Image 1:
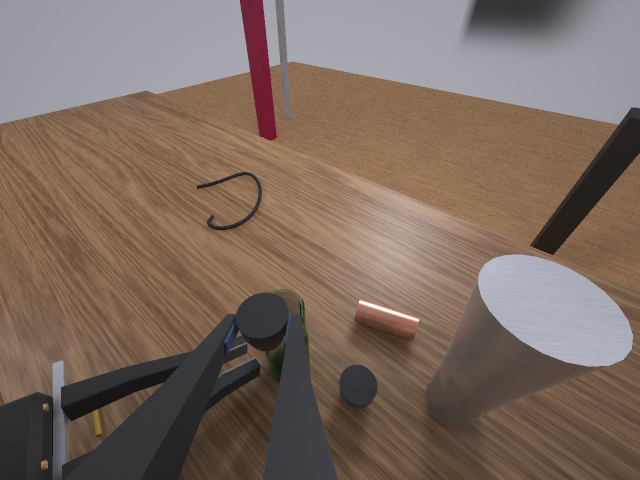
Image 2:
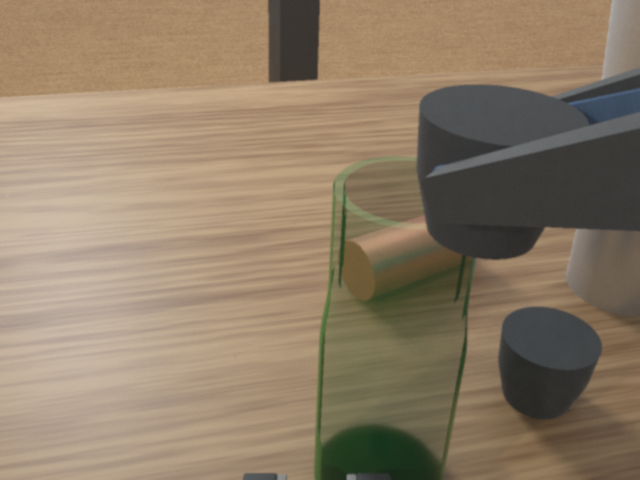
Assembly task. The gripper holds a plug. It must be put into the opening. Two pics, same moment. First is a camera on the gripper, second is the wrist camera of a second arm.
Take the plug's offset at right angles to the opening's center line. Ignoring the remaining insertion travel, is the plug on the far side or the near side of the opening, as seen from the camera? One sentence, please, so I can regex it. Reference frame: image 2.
It is on the near side.
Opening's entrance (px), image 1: [280, 308]
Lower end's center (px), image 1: [267, 335]
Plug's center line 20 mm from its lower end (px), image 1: [263, 318]
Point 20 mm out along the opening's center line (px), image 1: [277, 291]
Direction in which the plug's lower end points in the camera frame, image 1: [-0.01, 0.72, 0.69]
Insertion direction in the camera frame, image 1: [0.01, 0.72, 0.69]
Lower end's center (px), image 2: [480, 230]
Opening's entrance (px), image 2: [409, 189]
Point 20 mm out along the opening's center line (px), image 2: [419, 102]
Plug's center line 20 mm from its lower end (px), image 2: [498, 136]
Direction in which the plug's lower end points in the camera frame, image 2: [-0.04, 0.85, 0.52]
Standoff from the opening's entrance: 0 mm
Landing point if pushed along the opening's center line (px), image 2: [480, 231]
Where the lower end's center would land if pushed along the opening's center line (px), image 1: [267, 335]
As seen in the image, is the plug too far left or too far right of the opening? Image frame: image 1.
Too far left
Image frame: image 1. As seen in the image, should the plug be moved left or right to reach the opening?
Right
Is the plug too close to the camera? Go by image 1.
Yes.
